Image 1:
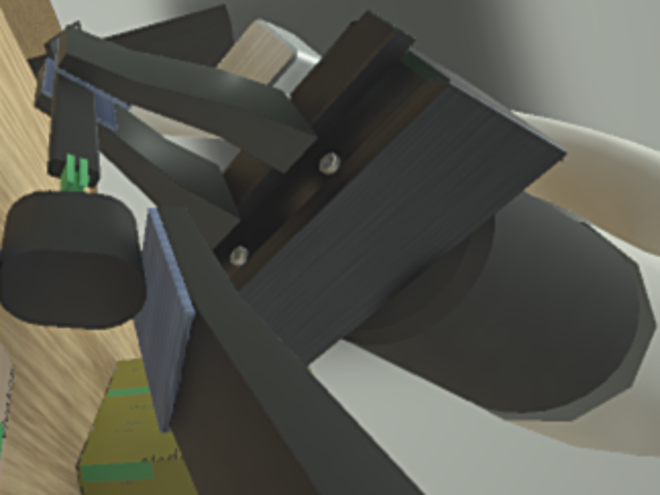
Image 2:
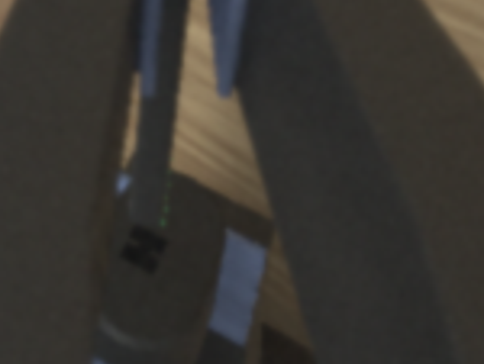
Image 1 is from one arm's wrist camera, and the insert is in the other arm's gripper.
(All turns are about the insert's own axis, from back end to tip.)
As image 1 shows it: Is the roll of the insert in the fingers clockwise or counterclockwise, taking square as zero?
Counterclockwise
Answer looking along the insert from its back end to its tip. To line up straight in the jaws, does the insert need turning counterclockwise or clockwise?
Counterclockwise
